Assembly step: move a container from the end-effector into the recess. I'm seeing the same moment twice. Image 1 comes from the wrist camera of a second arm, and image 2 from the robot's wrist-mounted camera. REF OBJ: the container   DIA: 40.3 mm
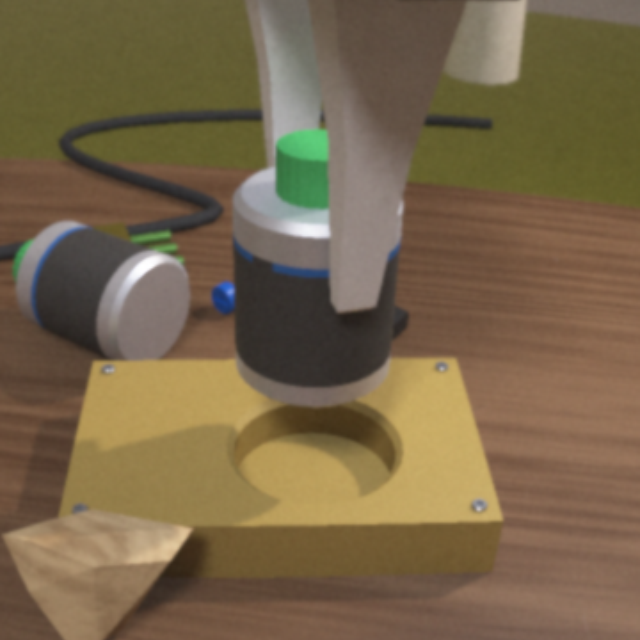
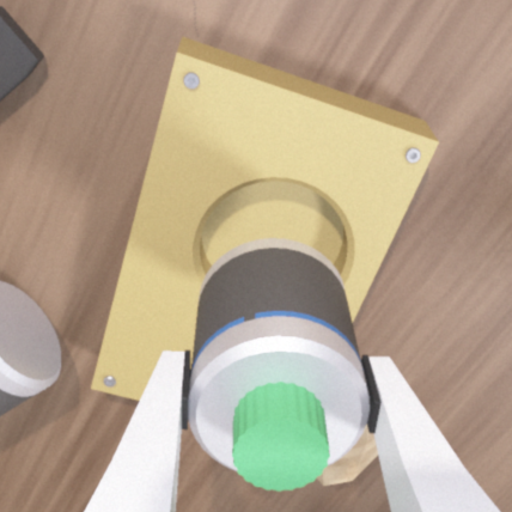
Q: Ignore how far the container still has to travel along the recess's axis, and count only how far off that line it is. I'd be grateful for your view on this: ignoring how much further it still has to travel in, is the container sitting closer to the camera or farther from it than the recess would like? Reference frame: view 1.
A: farther

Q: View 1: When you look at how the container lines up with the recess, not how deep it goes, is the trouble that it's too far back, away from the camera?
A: Yes

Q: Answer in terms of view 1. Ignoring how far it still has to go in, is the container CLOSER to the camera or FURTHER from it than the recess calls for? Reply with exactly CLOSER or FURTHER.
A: FURTHER

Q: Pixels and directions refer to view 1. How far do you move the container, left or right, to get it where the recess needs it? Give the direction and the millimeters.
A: 1.4 mm right
